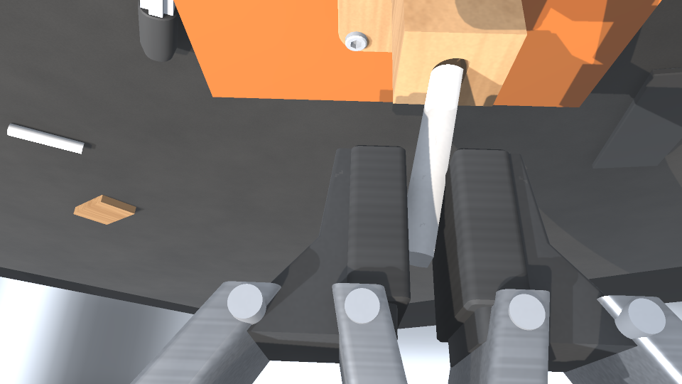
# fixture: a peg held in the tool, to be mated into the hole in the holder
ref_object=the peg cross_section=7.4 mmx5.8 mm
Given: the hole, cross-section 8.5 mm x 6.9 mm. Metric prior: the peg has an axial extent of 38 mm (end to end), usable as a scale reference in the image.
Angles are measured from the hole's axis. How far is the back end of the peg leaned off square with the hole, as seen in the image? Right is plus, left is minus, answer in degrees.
-11°

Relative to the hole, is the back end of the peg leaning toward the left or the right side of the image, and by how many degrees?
Toward the left side, 11 degrees
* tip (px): (449, 77)
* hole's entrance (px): (452, 72)
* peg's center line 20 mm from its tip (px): (434, 164)
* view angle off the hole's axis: 51°
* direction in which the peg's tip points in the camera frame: [0.23, -0.88, 0.41]
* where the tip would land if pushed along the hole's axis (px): (448, 73)
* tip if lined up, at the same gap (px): (453, 76)
